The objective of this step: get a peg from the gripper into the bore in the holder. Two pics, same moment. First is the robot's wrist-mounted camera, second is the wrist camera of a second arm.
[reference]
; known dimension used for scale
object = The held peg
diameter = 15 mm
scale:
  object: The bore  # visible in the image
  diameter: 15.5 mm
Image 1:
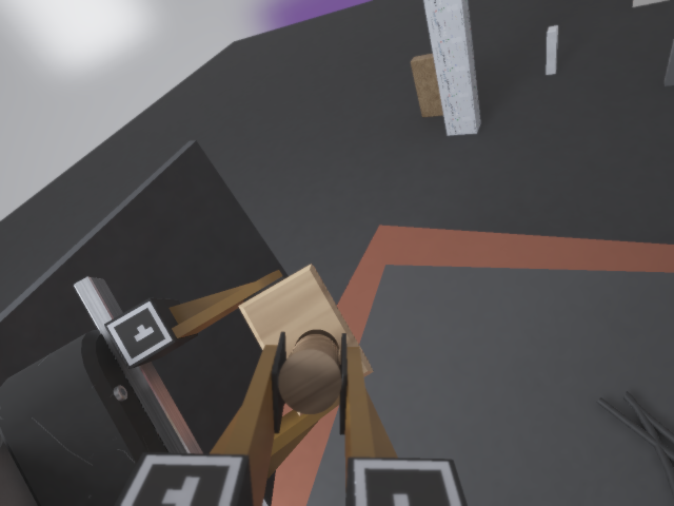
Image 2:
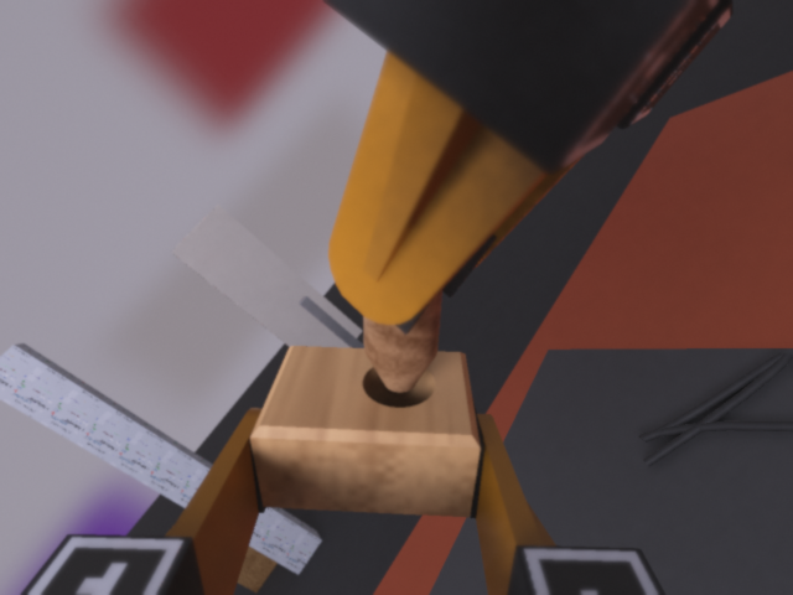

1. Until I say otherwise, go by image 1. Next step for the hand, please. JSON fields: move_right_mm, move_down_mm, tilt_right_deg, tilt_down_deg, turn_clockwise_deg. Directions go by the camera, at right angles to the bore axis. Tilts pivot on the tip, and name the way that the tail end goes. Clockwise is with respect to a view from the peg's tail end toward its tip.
{"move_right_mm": -0.1, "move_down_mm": -0.2, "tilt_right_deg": 0, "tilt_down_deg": 0, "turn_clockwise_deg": 0}
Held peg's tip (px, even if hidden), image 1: [316, 353]
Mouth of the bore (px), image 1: [316, 352]
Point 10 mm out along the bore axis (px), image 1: [315, 358]
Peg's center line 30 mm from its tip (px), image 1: [312, 373]
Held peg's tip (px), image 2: [399, 381]
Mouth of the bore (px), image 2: [398, 382]
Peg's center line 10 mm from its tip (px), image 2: [401, 342]
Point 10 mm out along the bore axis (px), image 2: [400, 343]
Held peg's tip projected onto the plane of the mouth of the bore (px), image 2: [399, 382]
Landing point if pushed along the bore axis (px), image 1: [317, 353]
